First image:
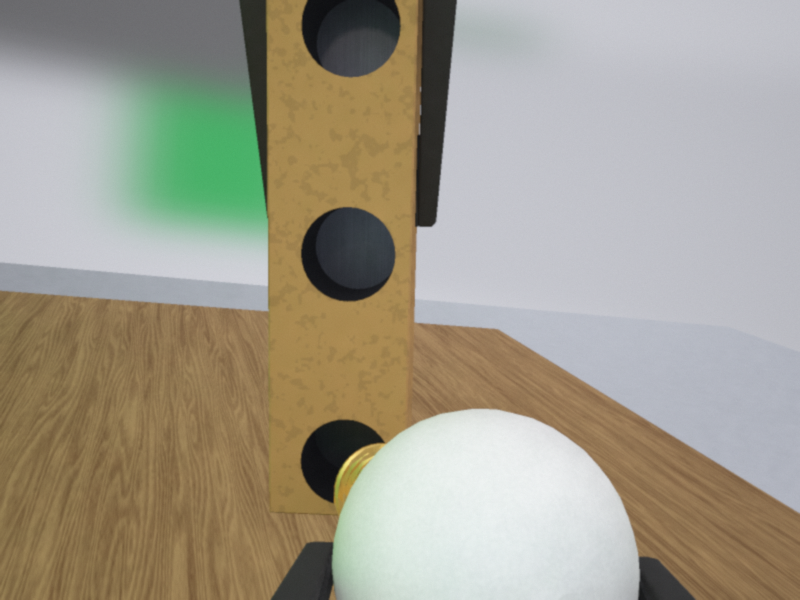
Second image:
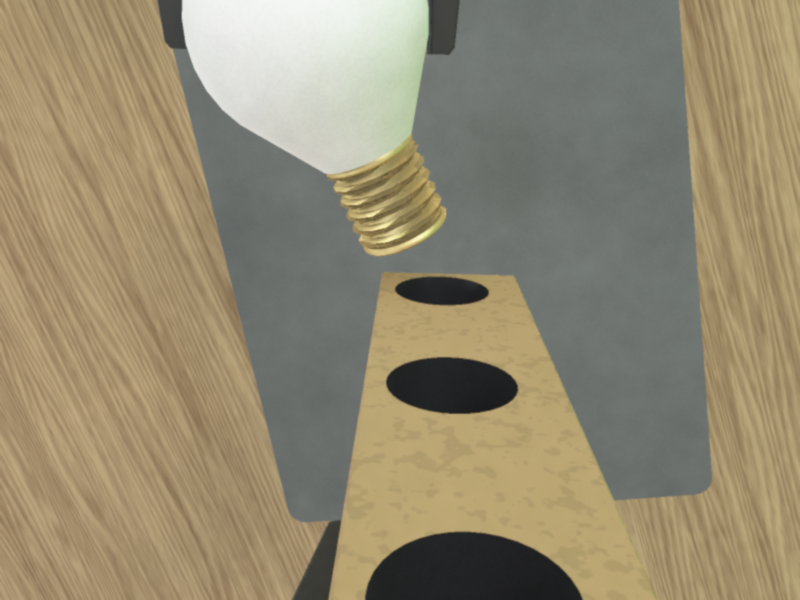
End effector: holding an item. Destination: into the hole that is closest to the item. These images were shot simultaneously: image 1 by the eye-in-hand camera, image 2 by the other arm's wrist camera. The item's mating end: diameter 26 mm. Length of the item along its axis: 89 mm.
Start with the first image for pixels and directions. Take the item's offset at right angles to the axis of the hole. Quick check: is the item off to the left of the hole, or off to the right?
It's off to the right.
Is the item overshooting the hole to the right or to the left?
right
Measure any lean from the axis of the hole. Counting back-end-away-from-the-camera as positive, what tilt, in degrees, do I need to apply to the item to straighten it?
16 degrees
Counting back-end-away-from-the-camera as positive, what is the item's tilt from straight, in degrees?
-16 degrees
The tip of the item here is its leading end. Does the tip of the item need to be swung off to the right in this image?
Yes.
